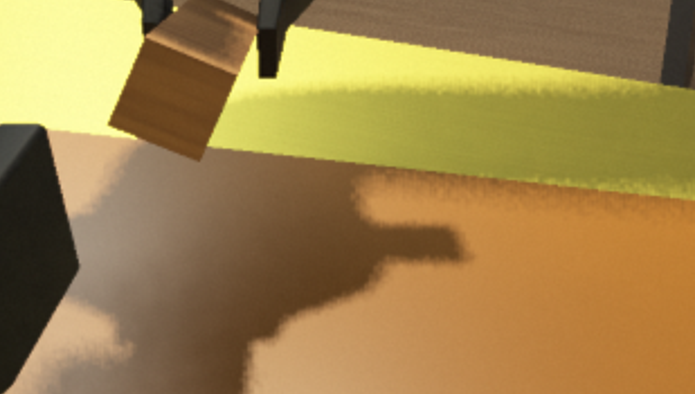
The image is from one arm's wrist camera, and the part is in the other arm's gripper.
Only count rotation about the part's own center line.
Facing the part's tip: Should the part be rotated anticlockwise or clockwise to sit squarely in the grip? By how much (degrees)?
Anticlockwise, 21°

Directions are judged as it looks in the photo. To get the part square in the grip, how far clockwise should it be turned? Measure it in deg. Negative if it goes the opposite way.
-21

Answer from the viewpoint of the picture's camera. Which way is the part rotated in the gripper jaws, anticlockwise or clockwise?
Clockwise
